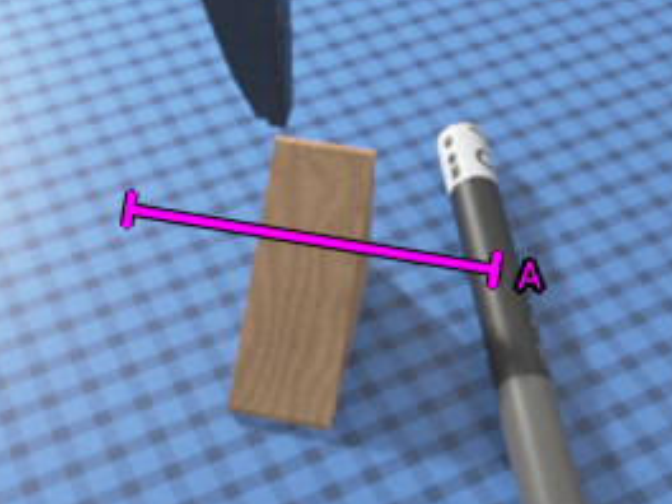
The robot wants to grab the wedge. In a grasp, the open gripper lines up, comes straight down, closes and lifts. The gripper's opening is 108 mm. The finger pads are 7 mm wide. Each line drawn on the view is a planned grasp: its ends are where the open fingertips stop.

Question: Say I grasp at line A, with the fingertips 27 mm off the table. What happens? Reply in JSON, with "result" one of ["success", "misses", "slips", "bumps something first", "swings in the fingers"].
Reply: {"result": "success"}
